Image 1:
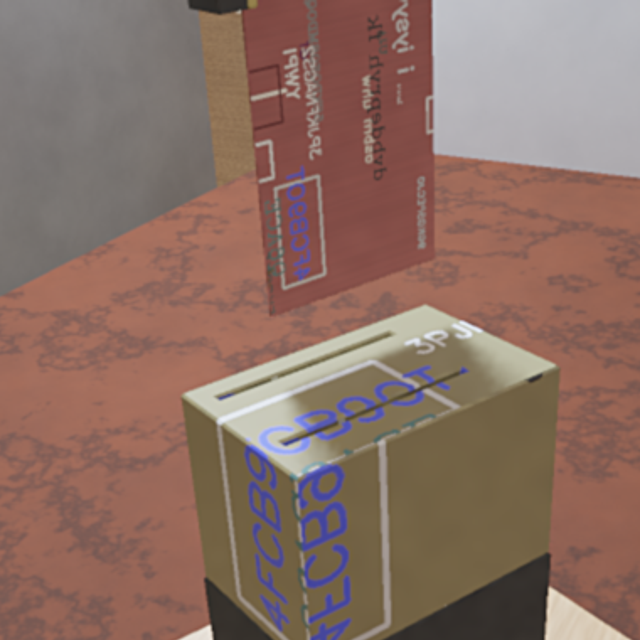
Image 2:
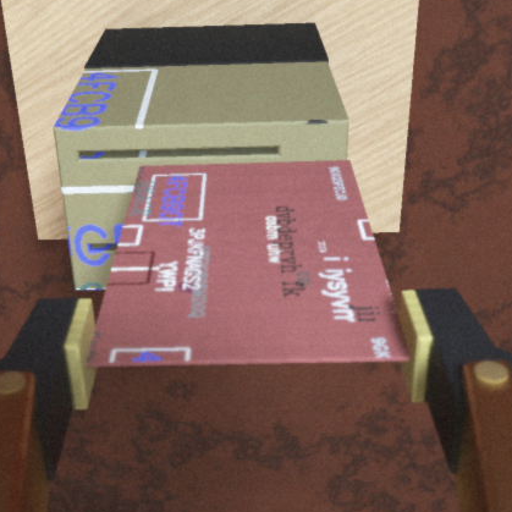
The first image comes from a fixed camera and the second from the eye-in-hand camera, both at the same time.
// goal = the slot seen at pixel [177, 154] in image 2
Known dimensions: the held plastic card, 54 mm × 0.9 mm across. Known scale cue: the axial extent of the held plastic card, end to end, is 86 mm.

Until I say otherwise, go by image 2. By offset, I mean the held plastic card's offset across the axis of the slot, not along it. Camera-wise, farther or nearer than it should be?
Nearer

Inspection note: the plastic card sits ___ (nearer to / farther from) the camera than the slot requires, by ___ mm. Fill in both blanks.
Nearer to, 4.5 mm

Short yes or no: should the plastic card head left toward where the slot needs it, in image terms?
Yes
